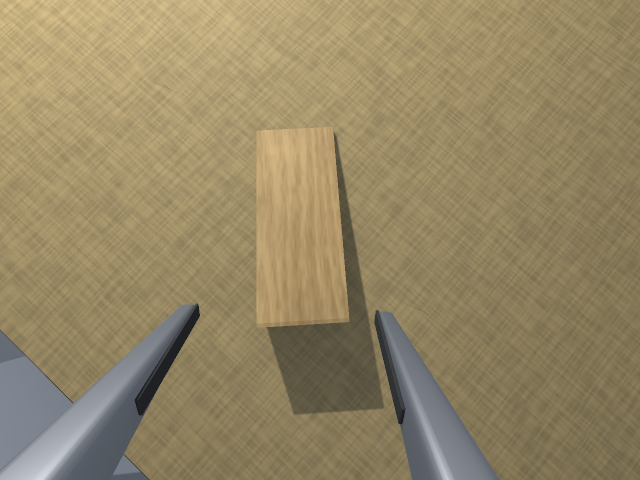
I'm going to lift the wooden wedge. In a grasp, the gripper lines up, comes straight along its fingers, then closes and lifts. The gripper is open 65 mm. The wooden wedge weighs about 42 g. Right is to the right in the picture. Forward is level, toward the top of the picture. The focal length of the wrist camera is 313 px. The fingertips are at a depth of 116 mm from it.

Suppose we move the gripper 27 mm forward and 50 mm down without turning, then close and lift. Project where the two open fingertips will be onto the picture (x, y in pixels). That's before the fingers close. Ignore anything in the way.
[236, 248] and [356, 253]

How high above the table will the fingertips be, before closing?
14 mm

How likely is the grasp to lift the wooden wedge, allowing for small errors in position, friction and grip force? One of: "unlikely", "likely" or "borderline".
likely

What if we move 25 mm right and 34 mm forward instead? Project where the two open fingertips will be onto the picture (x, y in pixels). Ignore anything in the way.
[270, 219] and [438, 226]

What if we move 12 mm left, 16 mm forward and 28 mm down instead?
[197, 267] and [337, 272]

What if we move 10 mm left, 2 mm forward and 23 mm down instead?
[196, 299] and [343, 304]

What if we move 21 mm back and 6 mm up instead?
[190, 372] and [379, 379]
